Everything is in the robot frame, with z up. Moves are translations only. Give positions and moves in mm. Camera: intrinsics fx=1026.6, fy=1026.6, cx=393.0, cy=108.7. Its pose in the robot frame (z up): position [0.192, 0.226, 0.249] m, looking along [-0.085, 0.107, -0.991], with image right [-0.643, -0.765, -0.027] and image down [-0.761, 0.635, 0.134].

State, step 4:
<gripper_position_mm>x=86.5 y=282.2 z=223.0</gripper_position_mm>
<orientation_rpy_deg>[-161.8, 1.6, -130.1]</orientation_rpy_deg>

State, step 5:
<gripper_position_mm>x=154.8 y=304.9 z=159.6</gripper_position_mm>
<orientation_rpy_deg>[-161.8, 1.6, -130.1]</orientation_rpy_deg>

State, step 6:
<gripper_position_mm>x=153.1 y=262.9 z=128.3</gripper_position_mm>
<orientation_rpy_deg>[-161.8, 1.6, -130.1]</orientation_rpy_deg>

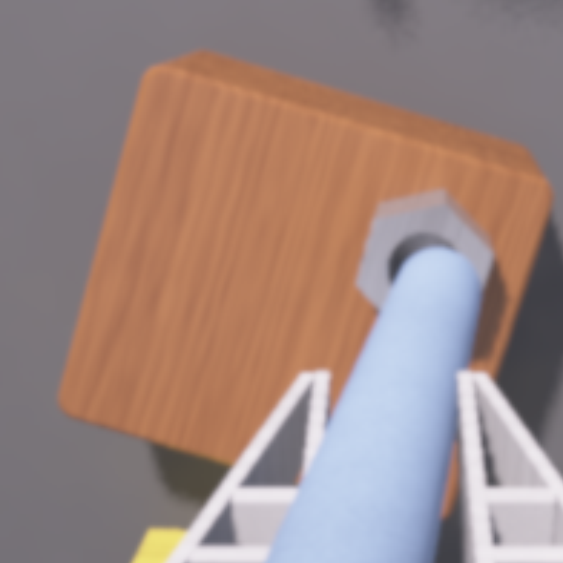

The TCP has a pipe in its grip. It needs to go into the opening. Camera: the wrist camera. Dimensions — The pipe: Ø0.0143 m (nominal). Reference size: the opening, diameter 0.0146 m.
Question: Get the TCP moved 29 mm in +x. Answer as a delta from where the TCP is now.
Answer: x=29.0 y=0.0 z=0.0
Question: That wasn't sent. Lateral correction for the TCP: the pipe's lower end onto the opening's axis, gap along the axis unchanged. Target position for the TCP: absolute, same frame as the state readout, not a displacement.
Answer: x=150.8 y=267.8 z=128.3
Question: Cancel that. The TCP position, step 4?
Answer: x=86.5 y=282.2 z=223.0
